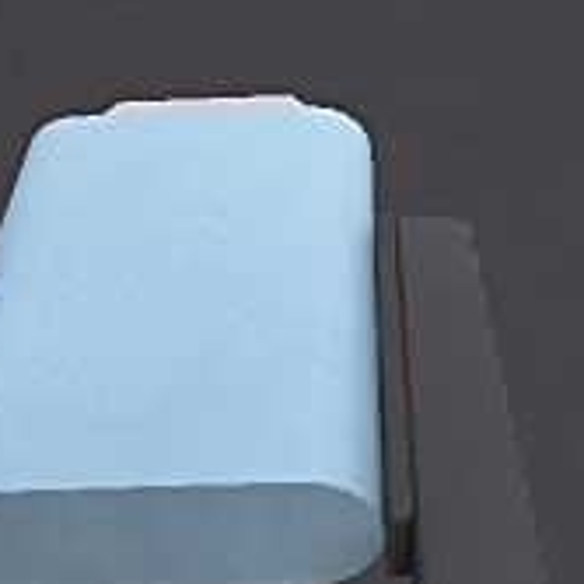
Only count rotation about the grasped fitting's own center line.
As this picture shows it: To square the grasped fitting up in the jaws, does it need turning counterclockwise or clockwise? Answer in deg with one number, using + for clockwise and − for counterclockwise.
3

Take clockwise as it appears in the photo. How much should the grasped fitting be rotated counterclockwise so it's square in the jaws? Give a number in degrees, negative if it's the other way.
-3
